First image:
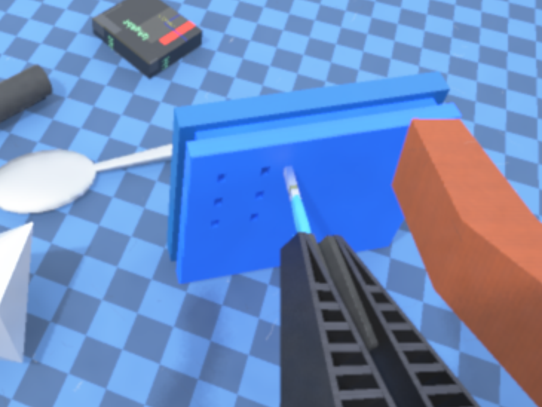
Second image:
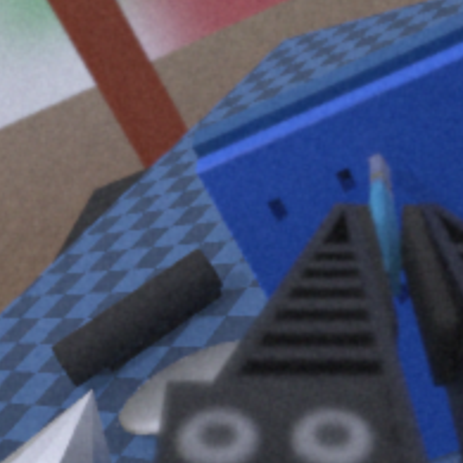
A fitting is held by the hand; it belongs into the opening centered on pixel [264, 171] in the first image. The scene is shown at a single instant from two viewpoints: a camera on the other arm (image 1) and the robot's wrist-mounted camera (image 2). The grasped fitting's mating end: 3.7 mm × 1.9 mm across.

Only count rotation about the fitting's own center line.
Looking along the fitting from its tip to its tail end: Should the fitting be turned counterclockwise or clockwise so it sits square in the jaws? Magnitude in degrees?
Counterclockwise, 29.3 degrees
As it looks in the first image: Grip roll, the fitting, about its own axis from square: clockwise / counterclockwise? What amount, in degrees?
Counterclockwise, 29.3 degrees
